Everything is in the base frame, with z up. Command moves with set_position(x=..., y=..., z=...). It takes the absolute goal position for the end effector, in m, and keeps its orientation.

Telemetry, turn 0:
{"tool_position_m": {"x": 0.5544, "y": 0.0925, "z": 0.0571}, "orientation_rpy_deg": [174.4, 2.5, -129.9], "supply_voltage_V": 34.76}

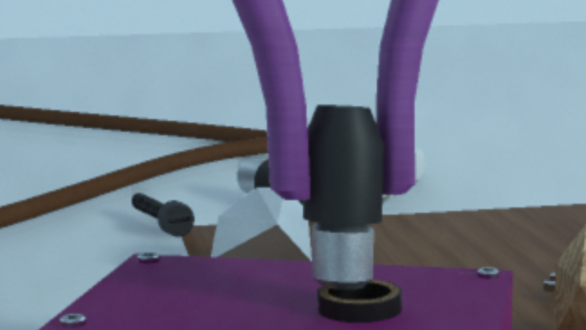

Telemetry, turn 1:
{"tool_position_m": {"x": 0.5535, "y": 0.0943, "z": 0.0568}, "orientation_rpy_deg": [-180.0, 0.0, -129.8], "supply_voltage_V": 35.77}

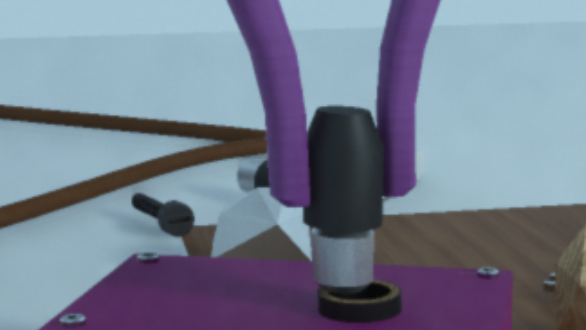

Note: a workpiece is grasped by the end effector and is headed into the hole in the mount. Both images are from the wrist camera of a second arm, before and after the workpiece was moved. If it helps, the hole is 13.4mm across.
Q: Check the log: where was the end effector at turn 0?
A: {"x": 0.5544, "y": 0.0925, "z": 0.0571}
